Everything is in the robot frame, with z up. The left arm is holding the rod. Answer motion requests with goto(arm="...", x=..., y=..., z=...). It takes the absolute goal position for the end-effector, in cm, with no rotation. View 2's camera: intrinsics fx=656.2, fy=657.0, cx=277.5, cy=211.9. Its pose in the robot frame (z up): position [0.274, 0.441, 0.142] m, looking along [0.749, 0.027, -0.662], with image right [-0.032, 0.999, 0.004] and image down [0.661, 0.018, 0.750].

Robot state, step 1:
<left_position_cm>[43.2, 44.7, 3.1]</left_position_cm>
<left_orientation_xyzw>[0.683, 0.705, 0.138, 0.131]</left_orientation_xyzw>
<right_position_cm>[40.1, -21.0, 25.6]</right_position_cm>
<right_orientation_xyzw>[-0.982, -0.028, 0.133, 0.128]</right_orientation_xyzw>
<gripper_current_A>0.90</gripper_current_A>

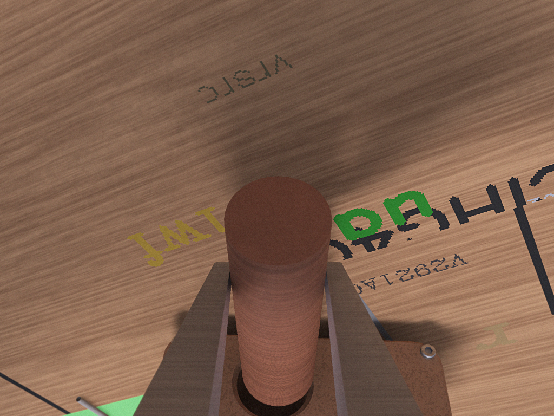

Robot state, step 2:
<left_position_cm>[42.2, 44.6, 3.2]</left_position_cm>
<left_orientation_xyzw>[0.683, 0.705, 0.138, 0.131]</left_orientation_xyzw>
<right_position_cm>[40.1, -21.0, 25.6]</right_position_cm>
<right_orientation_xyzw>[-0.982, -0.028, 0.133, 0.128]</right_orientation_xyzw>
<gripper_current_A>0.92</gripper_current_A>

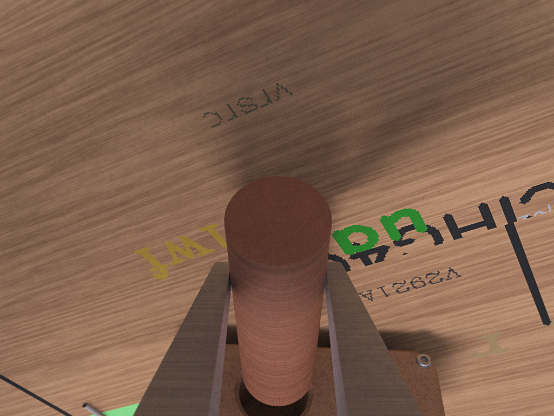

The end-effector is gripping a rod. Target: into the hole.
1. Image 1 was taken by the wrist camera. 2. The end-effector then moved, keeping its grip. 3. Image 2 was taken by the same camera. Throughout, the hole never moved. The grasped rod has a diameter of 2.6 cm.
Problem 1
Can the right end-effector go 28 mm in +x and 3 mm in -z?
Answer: goto(arm="right", x=42.9, y=-21.0, z=25.3)

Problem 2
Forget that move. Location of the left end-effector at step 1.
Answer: [43.2, 44.7, 3.1]
